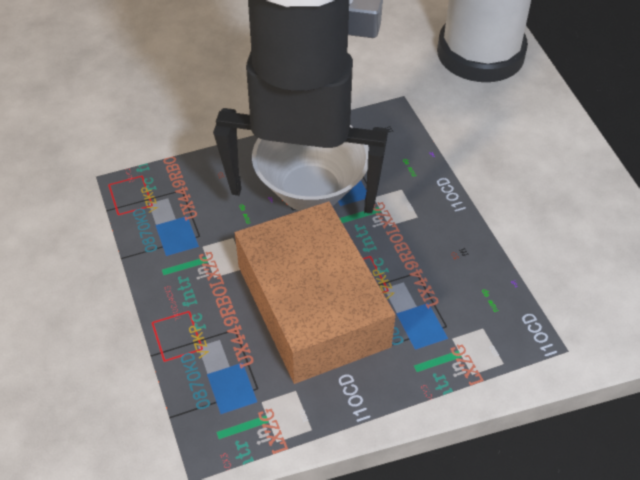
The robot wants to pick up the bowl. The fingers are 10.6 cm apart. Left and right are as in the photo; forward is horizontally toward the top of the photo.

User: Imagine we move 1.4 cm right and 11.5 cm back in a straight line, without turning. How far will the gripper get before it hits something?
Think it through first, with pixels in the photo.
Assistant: Path of the gripper's tip: (302, 201) to (318, 315)
Height above the table: 3.4 cm to 3.4 cm
After 4.8 cm, a finger hits the box at (241, 230).
Answer: About 4.8 cm
